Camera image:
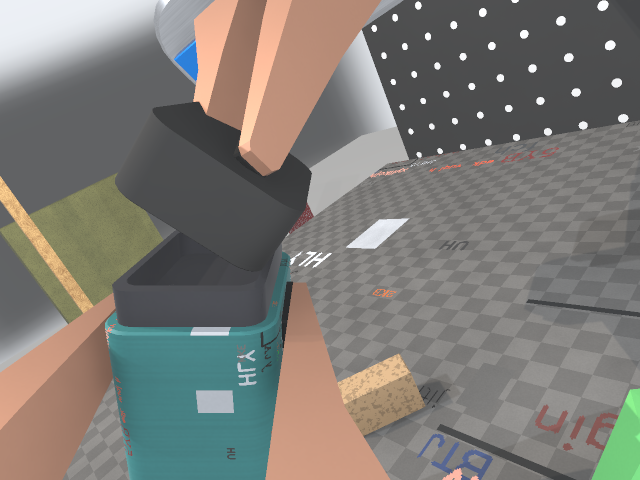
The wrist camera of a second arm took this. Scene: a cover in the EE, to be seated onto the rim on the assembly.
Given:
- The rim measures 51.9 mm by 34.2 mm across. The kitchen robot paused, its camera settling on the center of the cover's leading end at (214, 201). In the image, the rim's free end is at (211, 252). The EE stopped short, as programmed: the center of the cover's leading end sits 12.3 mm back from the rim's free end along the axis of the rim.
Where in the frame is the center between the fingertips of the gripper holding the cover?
(226, 180)

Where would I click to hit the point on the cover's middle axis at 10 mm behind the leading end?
(232, 172)

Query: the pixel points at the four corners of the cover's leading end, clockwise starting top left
(101, 183), (185, 146), (283, 211), (258, 281)

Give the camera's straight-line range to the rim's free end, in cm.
12.1 cm

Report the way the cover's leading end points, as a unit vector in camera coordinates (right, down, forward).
[-0.57, 0.77, 0.29]

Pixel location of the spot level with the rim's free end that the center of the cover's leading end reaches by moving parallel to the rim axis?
(217, 242)

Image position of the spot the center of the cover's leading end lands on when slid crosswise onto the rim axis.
(208, 208)

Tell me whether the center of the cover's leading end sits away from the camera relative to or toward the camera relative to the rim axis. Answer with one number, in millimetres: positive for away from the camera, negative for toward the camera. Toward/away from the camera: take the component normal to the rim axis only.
+9

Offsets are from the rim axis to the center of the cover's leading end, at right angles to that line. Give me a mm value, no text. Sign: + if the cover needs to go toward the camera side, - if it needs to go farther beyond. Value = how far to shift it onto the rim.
9

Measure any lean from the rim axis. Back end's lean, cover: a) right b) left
a

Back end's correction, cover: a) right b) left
b

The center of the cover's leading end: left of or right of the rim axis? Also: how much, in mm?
right, 2 mm

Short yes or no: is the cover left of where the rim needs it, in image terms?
No

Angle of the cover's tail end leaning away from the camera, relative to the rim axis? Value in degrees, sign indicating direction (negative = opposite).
-13
